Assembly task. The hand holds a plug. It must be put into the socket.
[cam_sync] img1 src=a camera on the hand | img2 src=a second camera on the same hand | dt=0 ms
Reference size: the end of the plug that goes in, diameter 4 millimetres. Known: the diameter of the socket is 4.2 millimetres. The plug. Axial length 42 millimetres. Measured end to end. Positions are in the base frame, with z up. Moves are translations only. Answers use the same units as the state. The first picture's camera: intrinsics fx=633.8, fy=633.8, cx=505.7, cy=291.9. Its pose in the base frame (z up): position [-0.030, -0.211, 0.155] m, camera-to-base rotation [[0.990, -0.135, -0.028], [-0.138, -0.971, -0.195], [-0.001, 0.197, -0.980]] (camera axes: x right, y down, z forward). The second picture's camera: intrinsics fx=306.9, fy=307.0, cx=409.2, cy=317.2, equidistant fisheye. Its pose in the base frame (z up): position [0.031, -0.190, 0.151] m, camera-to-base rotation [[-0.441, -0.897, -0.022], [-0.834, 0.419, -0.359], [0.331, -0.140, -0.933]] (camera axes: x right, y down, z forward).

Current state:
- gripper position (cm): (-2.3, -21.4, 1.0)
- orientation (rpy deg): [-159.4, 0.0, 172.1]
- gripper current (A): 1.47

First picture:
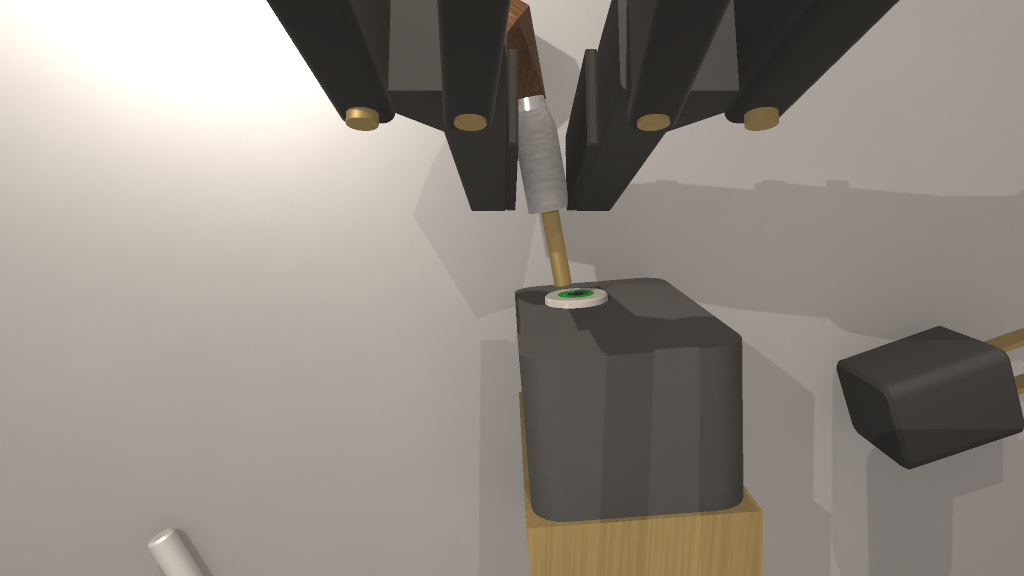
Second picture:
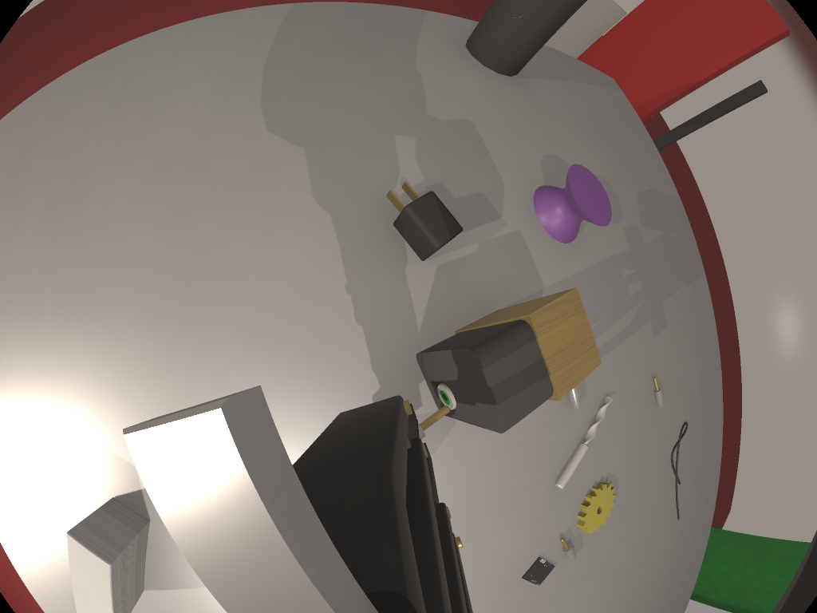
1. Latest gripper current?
1.47 A
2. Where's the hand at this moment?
(-2.3, -21.4, 1.0)
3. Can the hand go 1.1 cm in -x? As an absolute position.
(-3.4, -21.4, 1.0)
